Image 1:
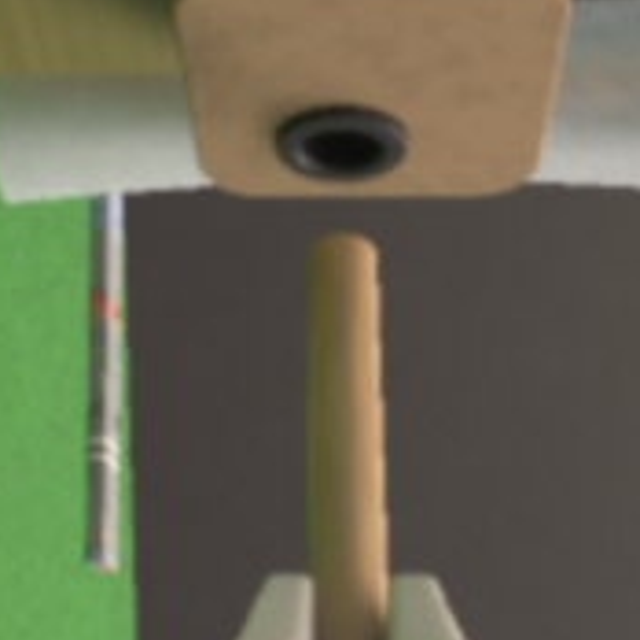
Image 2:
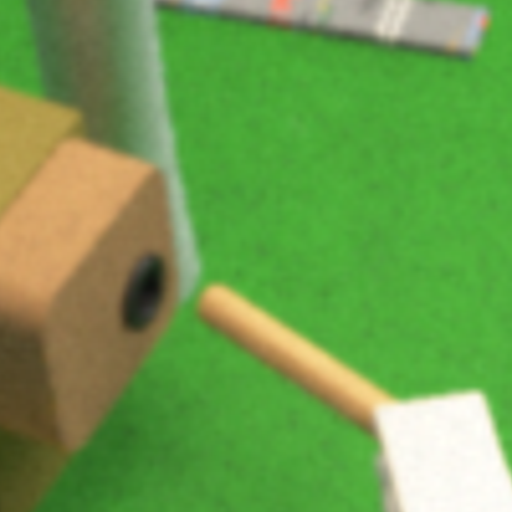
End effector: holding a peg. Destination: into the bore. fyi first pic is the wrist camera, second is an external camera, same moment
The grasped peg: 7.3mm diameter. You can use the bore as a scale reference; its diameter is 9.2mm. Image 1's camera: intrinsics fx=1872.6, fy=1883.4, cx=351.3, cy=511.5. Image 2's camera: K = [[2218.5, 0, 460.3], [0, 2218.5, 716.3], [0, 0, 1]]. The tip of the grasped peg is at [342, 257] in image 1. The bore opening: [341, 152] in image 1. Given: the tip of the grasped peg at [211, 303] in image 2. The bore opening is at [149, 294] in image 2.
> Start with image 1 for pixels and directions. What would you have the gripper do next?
Tilt the peg's tail end 17° away from the camera, pivoting on its tip. Move the peg 2.7 mm toward the camera. Then push it straight in.
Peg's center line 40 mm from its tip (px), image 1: [347, 559]
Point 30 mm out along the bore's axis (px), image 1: [342, 406]
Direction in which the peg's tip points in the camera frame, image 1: [-0.02, -0.81, 0.59]
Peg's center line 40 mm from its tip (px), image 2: [371, 411]
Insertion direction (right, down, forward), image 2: [-0.91, -0.34, 0.22]
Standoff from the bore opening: 11.4 mm
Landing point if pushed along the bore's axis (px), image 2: [156, 284]
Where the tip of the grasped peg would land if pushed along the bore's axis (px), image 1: [341, 164]

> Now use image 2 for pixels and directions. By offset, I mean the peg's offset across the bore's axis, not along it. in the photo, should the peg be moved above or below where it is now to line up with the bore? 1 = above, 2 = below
2

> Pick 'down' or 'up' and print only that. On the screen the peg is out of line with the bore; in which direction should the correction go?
down

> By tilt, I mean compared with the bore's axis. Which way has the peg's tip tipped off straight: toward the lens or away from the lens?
Away from the lens, by 12°.

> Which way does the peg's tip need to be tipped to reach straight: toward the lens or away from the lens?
Toward the lens, by 12°.
